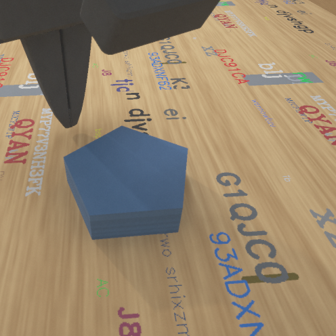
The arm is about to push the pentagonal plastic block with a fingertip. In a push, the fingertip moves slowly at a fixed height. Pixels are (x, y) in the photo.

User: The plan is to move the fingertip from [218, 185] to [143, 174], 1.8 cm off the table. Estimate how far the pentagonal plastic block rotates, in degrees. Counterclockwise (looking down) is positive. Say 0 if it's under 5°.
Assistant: 0
